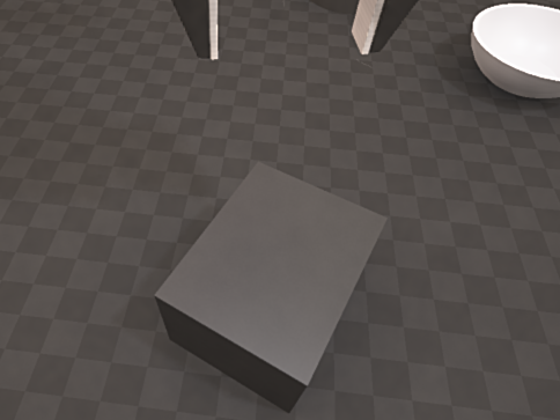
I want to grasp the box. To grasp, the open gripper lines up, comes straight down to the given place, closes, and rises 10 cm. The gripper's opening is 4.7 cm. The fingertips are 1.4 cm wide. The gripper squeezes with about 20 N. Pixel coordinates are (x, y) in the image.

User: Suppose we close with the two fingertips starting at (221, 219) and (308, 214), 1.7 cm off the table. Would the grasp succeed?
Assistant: No.
